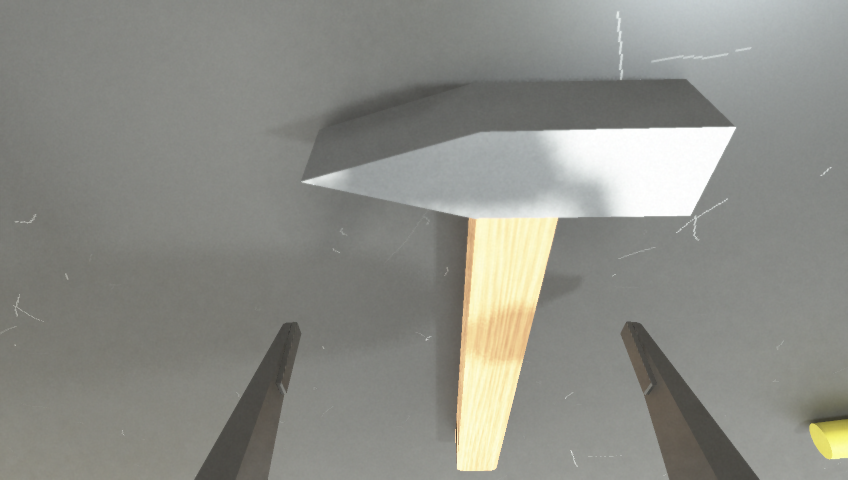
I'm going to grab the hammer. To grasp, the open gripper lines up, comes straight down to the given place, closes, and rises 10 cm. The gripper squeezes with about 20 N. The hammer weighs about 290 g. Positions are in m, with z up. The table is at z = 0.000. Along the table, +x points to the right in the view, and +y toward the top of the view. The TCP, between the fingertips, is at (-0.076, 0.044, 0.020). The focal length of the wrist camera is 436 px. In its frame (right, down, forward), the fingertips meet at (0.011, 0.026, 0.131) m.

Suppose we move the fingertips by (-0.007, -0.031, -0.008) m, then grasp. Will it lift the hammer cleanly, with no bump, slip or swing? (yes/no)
no

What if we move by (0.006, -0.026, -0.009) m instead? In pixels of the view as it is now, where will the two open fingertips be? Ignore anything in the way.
(336, 348) and (607, 348)
